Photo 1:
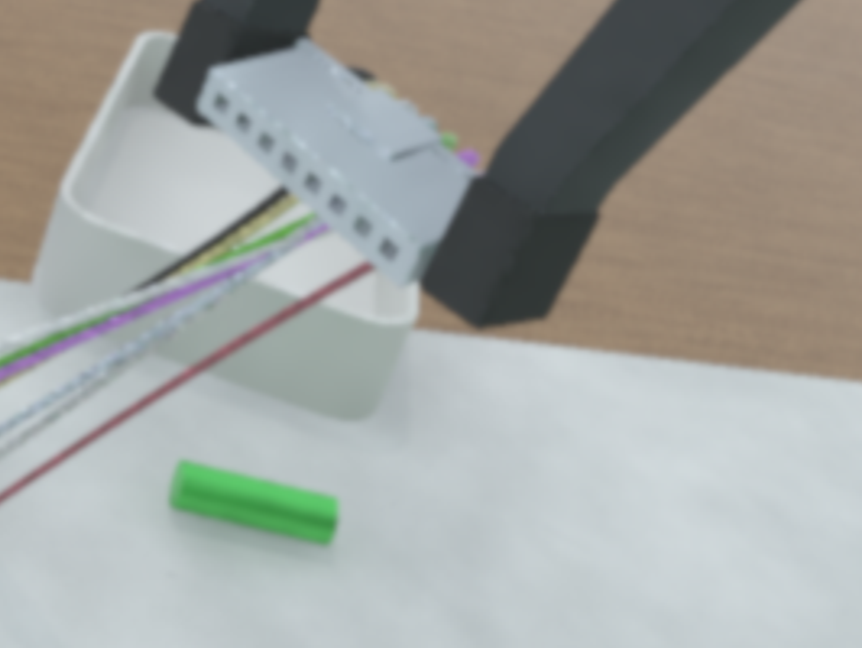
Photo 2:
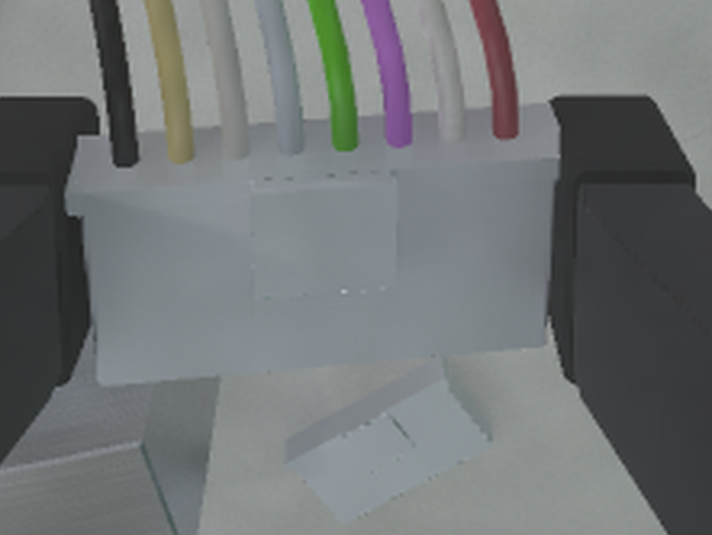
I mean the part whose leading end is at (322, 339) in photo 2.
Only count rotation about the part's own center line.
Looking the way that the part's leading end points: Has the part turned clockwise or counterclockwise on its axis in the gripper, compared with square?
counterclockwise

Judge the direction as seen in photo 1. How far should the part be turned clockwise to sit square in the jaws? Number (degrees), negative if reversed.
-7

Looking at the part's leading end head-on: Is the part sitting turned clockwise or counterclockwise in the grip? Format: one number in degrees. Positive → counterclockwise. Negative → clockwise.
-7

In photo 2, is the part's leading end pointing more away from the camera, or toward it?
away

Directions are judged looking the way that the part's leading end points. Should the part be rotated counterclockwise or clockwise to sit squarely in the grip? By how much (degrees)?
7 degrees clockwise
